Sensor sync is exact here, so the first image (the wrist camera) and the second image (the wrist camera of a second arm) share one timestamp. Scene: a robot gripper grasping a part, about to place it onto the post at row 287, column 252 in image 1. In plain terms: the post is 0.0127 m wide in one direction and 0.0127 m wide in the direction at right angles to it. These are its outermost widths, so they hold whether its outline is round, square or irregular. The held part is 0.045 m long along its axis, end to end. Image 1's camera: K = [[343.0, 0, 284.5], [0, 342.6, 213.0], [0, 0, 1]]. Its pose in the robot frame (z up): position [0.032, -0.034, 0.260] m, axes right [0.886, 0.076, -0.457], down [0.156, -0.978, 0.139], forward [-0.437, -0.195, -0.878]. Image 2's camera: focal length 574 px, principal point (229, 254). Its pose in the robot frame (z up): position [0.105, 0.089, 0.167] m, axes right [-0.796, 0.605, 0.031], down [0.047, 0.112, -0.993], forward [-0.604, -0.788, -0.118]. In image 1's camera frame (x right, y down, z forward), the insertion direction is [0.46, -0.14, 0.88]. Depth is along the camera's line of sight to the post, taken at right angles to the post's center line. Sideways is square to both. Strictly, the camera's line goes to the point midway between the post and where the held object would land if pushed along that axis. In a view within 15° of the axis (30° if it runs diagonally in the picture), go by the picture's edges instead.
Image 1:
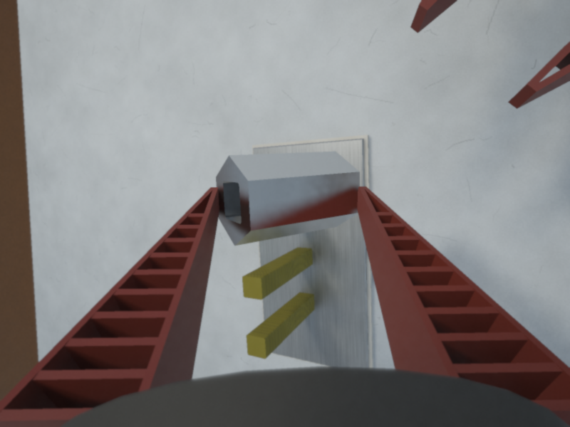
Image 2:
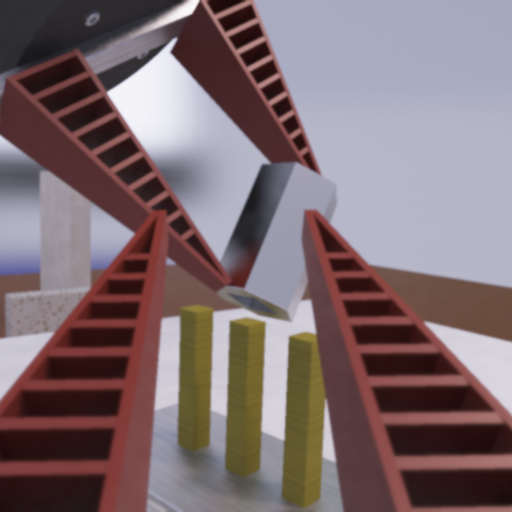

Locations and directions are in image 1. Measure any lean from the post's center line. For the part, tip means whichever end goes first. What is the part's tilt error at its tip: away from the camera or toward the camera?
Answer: The tip is off by 28° toward the camera.

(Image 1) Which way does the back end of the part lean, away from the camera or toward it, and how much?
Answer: Away from the camera, 28 degrees.

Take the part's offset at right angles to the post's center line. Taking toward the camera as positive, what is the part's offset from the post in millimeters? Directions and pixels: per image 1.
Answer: 79 mm

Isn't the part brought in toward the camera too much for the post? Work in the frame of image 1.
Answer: Yes

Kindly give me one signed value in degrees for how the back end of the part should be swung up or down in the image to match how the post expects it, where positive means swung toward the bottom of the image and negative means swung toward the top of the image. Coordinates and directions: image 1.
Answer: +13°

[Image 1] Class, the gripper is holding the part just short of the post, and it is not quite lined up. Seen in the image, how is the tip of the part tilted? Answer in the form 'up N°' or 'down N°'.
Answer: down 13°

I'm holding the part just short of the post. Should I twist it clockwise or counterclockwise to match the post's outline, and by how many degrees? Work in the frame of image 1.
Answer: Counterclockwise, 3 degrees.

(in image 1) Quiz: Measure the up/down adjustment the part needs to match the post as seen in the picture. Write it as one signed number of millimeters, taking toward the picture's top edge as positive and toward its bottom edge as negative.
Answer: -23 mm

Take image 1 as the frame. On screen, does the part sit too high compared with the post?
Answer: Yes
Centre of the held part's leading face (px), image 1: (336, 189)
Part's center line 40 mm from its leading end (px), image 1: (245, 200)
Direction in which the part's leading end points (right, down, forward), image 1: [0.85, -0.12, 0.52]
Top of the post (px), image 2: (247, 321)
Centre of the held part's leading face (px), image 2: (252, 303)
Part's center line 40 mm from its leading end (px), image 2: (295, 196)
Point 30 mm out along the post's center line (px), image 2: (249, 257)
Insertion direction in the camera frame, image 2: [-0.03, 0.99, 0.12]
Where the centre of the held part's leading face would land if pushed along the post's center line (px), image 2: (249, 380)
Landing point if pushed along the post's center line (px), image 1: (354, 185)

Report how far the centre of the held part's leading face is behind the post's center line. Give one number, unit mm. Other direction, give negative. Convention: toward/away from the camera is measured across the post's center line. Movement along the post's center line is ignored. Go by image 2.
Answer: -82

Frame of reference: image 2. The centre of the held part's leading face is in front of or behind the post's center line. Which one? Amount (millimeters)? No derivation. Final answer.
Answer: In front, 82 mm
